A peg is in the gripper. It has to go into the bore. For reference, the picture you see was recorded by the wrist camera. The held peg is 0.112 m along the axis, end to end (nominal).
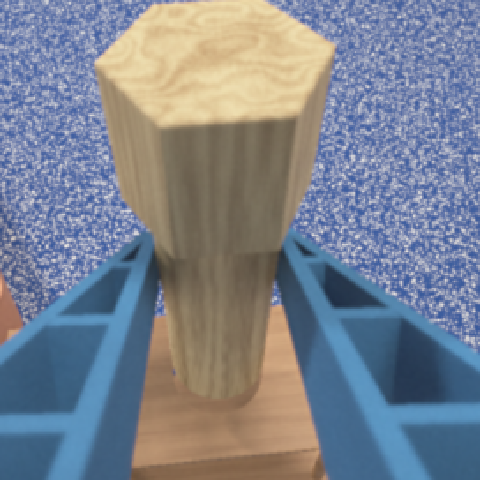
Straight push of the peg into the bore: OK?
Yes. It's lined up and straight, so slide it straight in.
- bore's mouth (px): [217, 370]
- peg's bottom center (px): [217, 355]
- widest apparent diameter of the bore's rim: 88 px
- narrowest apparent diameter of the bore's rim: 81 px
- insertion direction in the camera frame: [0.02, 0.62, 0.79]
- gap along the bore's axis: 11.6 mm
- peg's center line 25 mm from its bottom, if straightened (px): [217, 316]
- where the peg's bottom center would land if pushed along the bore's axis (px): [218, 370]
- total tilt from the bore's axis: 0°
